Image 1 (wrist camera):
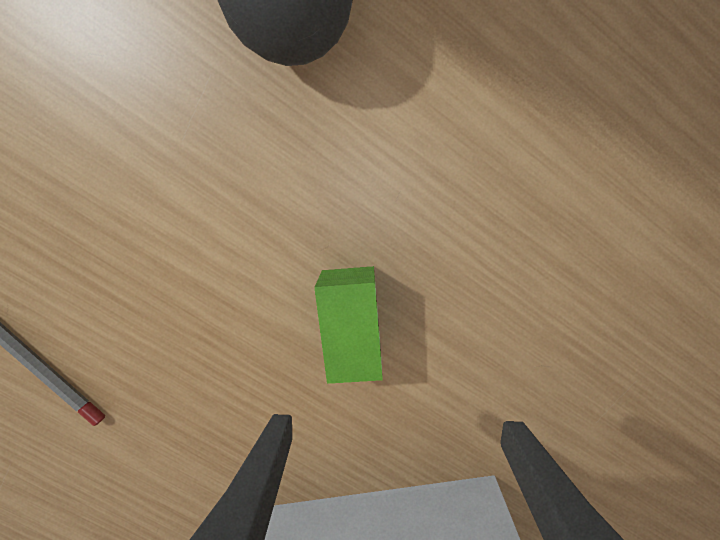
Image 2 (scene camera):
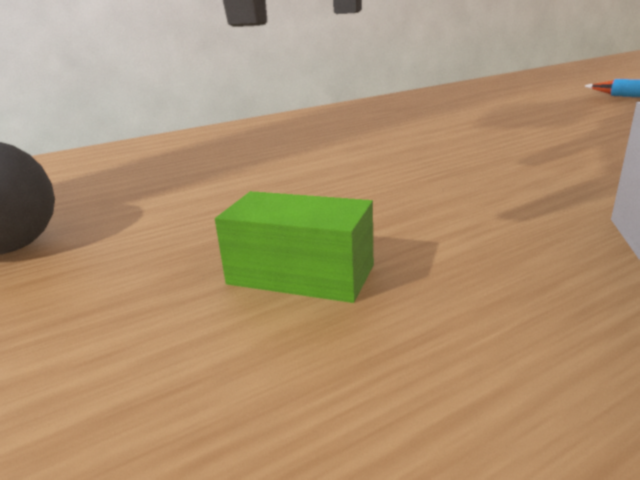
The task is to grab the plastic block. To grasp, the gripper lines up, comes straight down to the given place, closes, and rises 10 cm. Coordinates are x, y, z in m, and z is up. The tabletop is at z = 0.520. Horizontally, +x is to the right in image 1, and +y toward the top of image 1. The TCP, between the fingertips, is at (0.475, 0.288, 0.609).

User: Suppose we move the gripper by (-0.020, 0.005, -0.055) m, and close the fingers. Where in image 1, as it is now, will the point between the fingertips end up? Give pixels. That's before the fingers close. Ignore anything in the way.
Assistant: (343, 334)

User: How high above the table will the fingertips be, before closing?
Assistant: 0.034 m

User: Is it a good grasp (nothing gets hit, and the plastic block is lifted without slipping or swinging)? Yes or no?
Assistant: No
